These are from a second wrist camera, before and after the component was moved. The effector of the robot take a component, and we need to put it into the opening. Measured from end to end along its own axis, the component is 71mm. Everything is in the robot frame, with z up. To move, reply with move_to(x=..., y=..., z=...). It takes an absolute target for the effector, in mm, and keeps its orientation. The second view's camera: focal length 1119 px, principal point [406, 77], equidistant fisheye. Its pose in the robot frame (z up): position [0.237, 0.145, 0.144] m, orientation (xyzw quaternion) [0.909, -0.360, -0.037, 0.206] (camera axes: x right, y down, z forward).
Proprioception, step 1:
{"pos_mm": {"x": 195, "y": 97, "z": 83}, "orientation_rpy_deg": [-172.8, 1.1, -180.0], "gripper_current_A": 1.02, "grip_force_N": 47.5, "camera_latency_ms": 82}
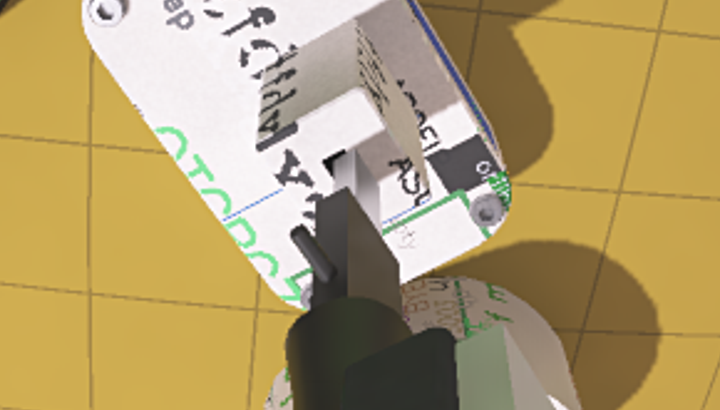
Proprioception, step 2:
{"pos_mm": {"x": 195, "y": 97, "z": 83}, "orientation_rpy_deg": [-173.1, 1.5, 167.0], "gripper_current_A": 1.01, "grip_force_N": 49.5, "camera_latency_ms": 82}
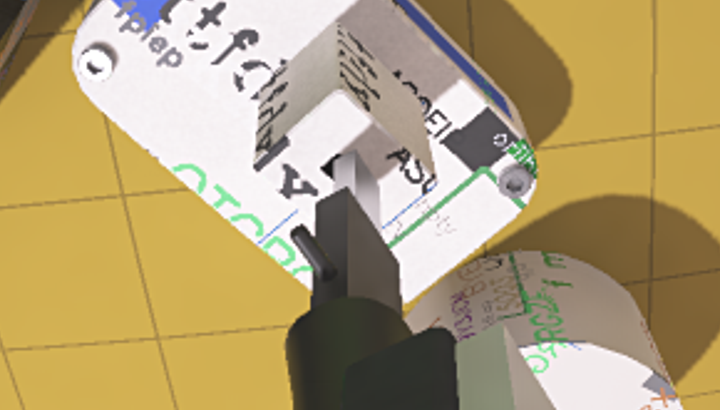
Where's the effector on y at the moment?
97 mm
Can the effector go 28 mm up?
move_to(x=195, y=97, z=111)
